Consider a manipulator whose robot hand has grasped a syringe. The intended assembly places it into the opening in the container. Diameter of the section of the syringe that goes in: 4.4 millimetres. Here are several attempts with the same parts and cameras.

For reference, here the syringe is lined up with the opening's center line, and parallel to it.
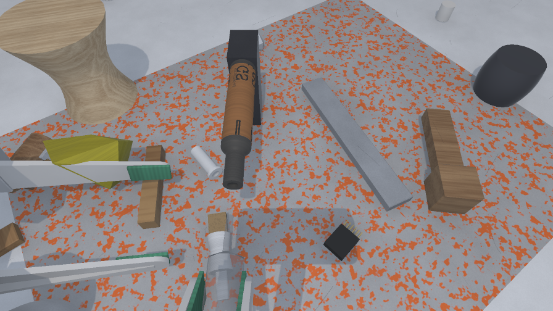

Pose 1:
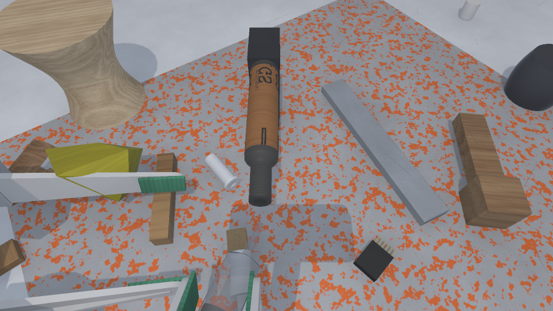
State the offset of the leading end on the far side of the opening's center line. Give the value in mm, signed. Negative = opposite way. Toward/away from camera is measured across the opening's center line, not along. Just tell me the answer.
+17.4
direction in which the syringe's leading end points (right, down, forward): [0.36, -0.70, 0.62]

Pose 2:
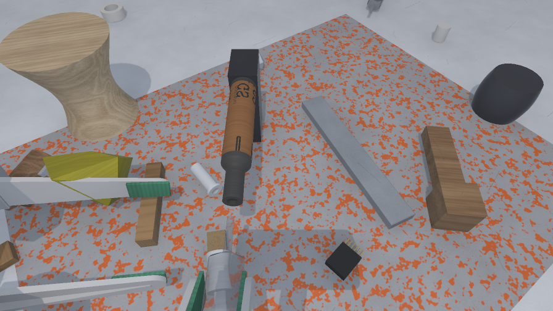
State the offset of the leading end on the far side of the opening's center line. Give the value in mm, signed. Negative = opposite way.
-0.3
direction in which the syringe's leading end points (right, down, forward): [0.00, -0.80, 0.60]

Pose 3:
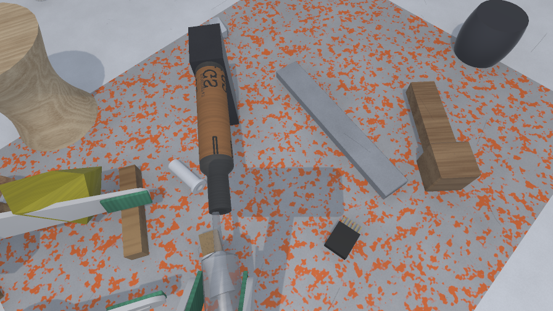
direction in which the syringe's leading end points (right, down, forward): [-0.17, -0.91, 0.37]

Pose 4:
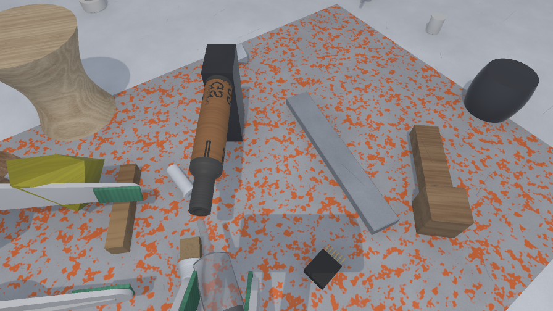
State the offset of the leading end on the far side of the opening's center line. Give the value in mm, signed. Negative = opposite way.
+3.3
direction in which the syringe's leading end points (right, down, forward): [-0.37, -0.78, 0.50]

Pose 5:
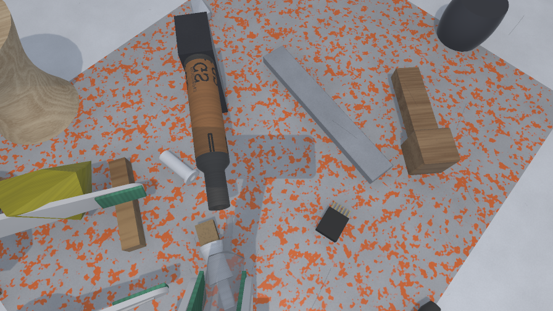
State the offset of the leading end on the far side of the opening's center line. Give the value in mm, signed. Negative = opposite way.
+1.2
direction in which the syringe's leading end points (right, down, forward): [0.00, -0.84, 0.55]

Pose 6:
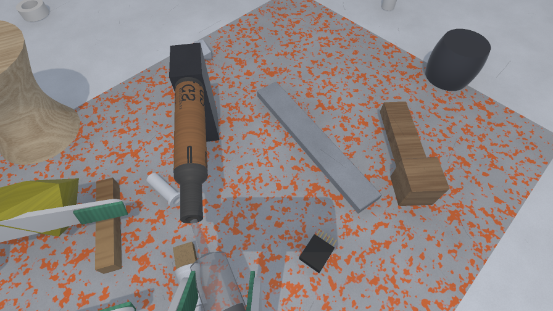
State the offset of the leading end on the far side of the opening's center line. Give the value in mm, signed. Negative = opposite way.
+0.9
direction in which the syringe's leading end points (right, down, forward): [-0.44, -0.77, 0.46]
